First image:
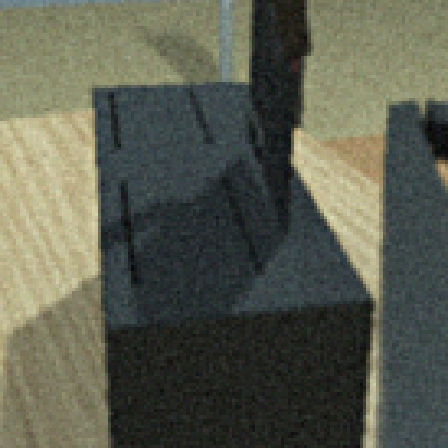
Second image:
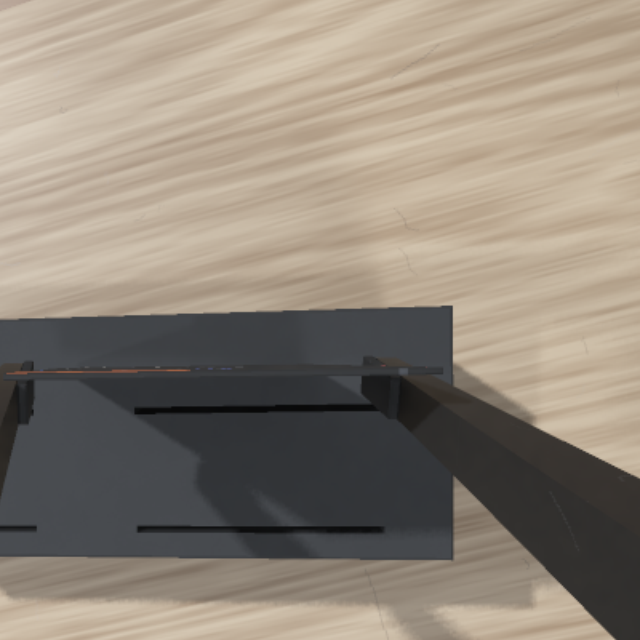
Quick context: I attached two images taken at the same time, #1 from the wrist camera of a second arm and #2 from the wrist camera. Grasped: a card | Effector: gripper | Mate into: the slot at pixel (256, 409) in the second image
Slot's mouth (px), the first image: [239, 218]
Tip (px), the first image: [264, 180]
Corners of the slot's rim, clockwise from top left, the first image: [220, 175], [226, 175], [264, 271], [257, 272]
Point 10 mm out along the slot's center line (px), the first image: [240, 181]
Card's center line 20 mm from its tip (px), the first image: [268, 112]
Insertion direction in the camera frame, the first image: [-0.04, 0.93, 0.36]
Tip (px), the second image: [183, 368]
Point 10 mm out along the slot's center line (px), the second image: [258, 412]
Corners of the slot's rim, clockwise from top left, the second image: [137, 407], [380, 403], [380, 410], [137, 414]
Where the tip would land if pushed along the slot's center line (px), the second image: [184, 367]
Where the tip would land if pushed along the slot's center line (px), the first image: [264, 189]
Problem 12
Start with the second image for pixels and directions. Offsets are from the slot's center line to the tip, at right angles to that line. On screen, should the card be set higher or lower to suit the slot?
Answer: lower
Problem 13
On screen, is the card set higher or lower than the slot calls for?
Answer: higher
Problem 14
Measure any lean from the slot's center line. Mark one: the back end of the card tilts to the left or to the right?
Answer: right
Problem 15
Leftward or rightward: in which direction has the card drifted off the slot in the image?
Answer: Leftward
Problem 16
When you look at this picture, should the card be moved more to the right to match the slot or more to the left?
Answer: right
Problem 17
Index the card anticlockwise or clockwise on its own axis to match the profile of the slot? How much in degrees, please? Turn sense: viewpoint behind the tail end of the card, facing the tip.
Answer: 0°
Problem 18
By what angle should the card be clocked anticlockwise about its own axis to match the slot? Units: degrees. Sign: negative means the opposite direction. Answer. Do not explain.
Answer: 0
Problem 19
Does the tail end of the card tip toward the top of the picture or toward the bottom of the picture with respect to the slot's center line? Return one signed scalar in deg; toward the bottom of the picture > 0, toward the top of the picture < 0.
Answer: -1
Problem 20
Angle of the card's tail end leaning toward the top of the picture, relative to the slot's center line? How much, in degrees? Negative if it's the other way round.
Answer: 1
